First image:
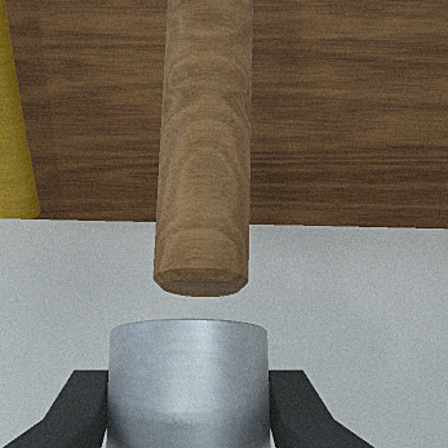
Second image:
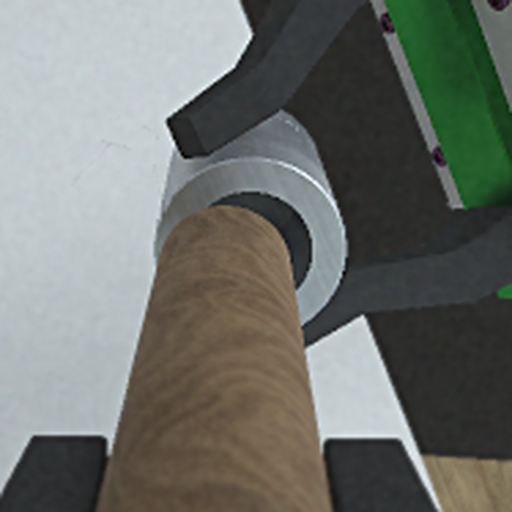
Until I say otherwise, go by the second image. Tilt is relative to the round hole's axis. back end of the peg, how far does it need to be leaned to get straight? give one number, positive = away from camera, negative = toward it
+2°
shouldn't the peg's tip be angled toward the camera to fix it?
yes
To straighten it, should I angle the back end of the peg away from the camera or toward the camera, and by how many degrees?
Away from the camera, 2 degrees
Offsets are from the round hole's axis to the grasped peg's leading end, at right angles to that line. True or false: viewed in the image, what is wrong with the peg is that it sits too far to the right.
False
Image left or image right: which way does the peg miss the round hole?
Image left
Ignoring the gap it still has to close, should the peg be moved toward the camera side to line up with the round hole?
No
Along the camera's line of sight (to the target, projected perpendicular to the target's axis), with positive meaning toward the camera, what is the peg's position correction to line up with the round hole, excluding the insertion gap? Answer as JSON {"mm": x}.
{"mm": -1}
